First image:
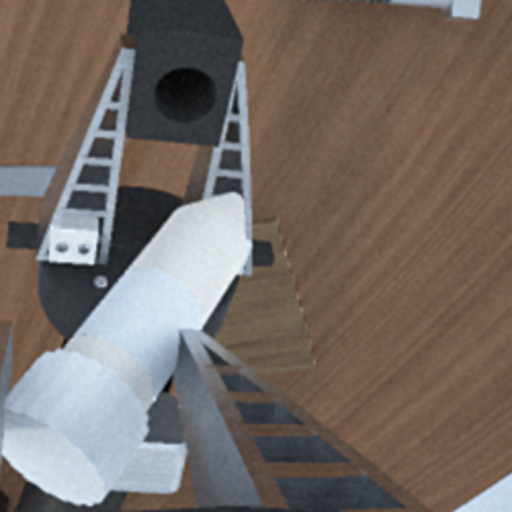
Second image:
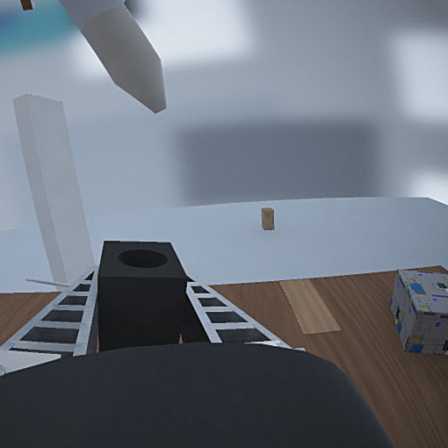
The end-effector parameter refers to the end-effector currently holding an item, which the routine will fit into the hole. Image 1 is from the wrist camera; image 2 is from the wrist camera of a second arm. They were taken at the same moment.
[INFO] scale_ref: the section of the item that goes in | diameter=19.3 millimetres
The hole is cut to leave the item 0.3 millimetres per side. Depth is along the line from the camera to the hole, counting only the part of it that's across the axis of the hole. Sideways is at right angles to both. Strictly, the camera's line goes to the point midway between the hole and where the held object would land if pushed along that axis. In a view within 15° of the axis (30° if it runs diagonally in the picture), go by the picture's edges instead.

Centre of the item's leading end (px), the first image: (234, 200)
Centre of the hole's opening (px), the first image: (185, 95)
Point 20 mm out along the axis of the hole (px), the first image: (193, 129)
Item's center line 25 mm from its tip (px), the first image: (192, 260)
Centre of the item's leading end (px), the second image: (161, 111)
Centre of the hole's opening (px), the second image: (142, 257)
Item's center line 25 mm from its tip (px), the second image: (127, 54)
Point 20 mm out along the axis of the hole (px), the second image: (145, 207)
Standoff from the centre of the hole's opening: 56.5 mm
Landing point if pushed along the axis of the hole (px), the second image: (154, 255)
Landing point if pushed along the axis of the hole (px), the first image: (202, 88)

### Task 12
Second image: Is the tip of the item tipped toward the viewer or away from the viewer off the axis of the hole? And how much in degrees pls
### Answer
7 degrees away

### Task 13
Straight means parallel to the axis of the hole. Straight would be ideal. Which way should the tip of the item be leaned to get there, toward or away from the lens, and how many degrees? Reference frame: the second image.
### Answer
Toward the lens, 7°

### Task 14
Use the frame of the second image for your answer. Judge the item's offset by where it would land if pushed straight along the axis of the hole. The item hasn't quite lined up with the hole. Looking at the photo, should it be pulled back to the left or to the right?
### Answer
It should be pulled back to the left.

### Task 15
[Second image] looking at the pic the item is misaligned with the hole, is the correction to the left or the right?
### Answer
to the left

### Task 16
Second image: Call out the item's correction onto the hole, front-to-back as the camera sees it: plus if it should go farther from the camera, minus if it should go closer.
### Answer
-3.7 mm

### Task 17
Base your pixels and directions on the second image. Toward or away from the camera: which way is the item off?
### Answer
Away from the camera

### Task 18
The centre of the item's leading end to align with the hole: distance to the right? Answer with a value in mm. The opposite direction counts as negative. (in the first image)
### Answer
-5.8

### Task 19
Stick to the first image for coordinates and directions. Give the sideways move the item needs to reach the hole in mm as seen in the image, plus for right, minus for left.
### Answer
-5.8 mm
